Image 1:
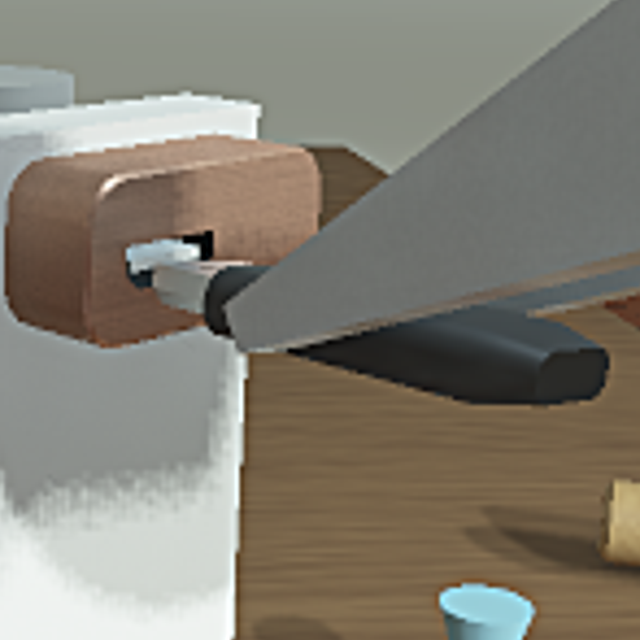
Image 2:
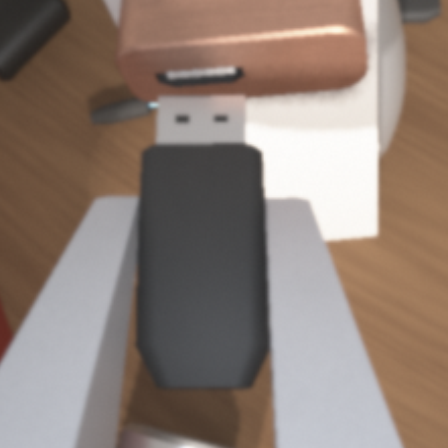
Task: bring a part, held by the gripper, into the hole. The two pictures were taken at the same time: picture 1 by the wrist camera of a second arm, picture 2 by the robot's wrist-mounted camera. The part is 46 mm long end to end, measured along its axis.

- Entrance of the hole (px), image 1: (170, 260)
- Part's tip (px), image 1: (193, 281)
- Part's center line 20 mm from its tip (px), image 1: (342, 318)
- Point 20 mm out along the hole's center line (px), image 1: (316, 295)
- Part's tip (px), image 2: (202, 101)
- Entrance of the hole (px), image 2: (200, 77)
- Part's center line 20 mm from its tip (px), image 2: (202, 218)
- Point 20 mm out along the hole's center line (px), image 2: (199, 193)
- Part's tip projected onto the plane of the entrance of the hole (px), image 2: (203, 83)
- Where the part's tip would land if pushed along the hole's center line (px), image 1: (169, 276)
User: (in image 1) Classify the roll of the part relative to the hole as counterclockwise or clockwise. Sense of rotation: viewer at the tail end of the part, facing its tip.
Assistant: Clockwise
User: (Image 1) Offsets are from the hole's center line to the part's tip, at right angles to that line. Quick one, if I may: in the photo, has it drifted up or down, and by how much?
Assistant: Down, 1.7 mm
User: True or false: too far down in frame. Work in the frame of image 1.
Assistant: True
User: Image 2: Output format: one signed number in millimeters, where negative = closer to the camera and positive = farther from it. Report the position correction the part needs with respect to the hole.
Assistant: -1.7
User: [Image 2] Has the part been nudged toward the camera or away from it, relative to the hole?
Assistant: Away from it
